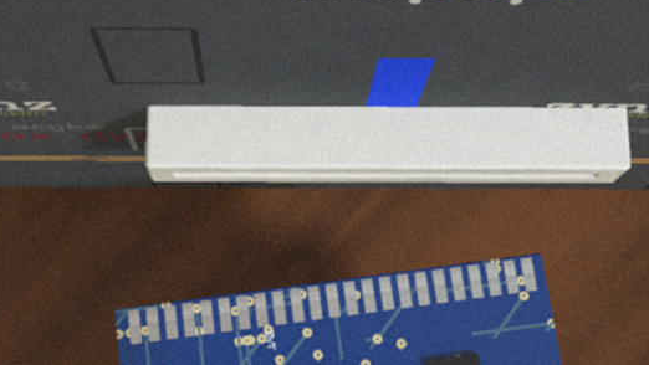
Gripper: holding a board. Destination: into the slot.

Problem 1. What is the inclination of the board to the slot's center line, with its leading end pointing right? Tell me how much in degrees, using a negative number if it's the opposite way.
-8
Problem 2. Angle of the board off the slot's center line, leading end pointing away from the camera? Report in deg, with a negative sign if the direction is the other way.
-1
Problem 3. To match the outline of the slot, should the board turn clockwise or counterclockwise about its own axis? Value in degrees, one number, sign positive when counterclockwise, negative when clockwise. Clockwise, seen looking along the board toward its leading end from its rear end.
-1
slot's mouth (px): (386, 175)
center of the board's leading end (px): (329, 281)
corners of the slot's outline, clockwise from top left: (176, 172), (596, 174), (592, 177), (177, 176)
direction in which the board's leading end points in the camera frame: [-0.13, -0.94, 0.30]
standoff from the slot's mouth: 12.1 mm
